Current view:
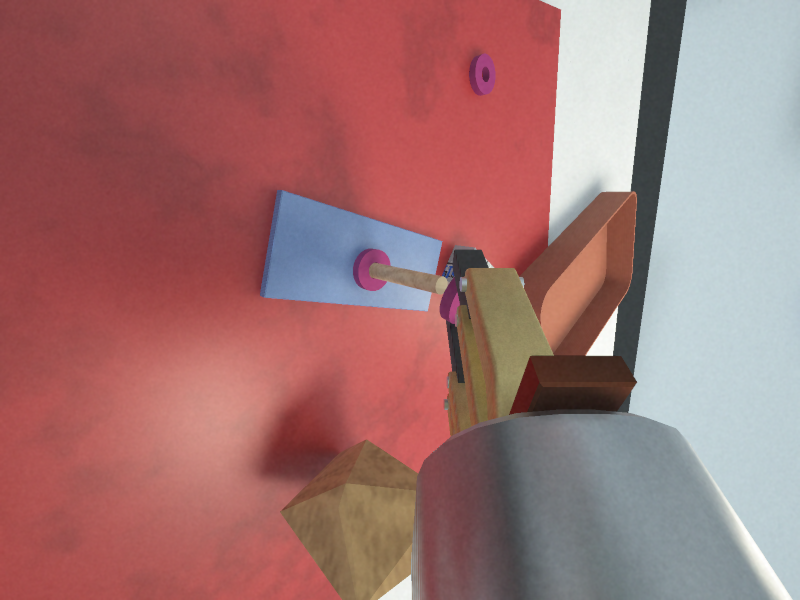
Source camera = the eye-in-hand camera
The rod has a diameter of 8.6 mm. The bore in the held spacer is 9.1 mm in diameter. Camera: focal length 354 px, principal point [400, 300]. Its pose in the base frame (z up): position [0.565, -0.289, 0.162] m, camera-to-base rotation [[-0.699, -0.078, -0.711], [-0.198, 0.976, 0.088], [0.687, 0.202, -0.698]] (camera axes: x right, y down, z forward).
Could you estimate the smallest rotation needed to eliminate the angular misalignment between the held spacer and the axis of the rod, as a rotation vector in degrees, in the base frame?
[14, 10, 0]
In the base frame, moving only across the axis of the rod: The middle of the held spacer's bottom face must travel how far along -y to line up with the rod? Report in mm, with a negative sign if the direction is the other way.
2
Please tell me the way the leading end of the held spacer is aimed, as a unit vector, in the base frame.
[0.18, -0.24, -0.96]
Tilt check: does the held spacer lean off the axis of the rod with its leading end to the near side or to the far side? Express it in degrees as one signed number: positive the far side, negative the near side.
-11
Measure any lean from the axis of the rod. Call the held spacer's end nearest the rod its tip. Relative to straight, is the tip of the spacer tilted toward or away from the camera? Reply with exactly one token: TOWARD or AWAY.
TOWARD
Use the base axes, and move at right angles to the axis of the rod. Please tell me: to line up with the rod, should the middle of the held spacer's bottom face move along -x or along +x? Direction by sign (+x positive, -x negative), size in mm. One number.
-4
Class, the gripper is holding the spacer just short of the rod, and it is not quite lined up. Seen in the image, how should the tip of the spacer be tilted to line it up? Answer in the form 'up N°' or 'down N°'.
down 13°
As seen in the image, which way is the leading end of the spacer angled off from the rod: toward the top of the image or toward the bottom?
top
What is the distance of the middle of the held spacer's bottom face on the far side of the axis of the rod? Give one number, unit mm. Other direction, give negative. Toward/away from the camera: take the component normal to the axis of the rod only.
-4
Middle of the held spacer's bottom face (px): [455, 294]
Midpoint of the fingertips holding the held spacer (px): [462, 289]
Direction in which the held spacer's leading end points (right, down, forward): [-0.73, -0.44, 0.52]
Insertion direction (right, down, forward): [-0.69, -0.20, 0.70]
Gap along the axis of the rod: 12 mm
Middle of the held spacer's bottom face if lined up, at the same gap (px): [461, 290]
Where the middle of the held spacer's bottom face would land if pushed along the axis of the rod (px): [435, 289]
